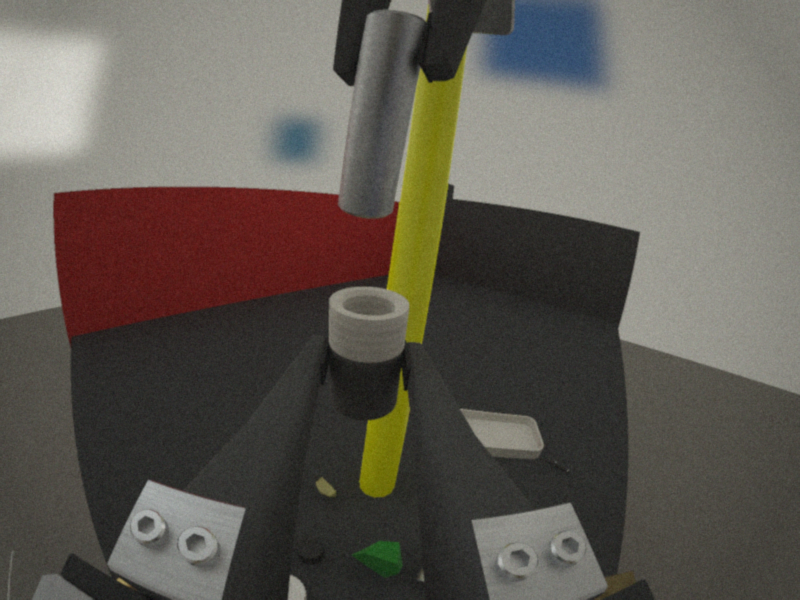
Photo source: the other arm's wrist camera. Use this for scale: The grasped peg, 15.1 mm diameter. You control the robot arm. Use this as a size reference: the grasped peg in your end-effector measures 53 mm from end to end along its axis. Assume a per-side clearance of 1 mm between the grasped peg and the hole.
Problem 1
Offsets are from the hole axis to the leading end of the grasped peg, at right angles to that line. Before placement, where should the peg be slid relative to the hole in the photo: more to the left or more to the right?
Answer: It should be slid more to the right.
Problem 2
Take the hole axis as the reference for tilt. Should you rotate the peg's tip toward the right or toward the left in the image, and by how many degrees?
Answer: Toward the right, 4°
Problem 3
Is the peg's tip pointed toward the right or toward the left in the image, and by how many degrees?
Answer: Toward the left, 4°
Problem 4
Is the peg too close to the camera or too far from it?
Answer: Too close
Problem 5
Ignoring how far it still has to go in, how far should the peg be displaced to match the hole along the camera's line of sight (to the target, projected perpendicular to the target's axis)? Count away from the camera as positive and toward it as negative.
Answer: +5.4 mm
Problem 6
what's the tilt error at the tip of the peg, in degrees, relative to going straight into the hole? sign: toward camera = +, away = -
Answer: -12°
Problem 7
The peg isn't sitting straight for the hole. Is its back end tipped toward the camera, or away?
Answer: Toward
